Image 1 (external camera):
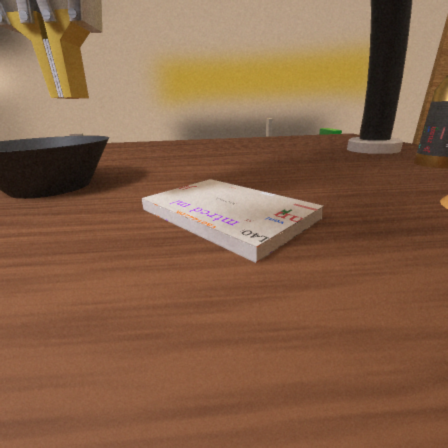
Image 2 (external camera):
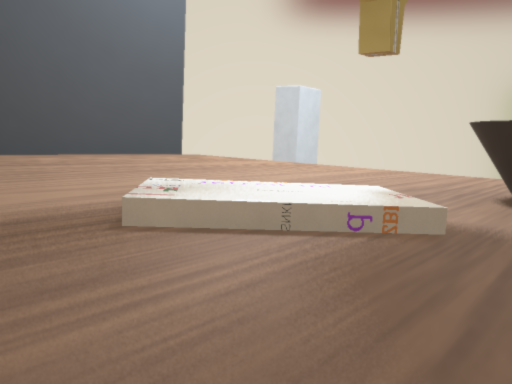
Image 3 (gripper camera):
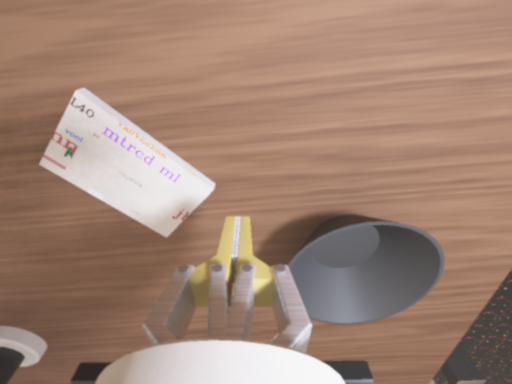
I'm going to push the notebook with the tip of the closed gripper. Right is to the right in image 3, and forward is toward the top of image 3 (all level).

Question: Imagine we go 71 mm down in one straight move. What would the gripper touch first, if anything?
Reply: Nothing
